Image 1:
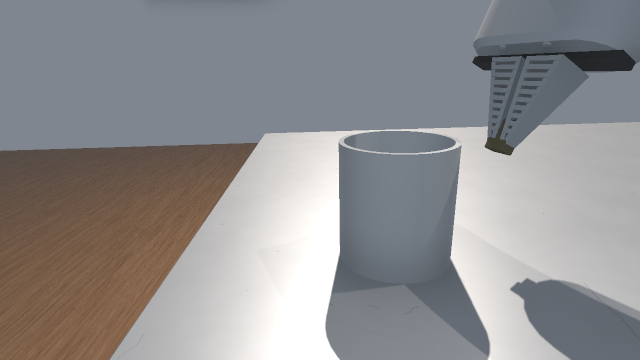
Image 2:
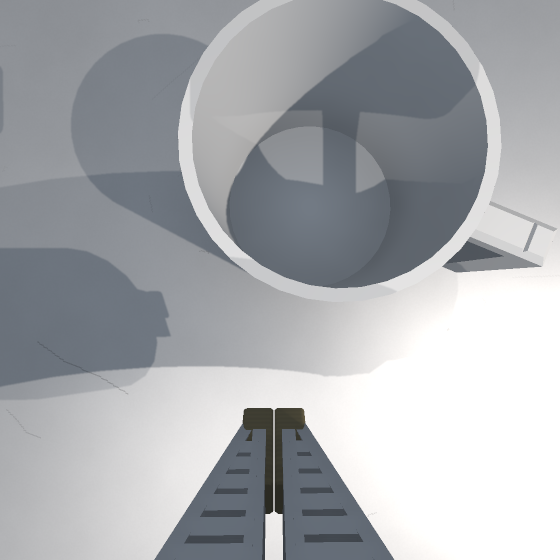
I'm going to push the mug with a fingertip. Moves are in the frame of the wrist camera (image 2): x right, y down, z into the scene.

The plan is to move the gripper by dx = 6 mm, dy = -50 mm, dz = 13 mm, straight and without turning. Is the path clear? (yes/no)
no
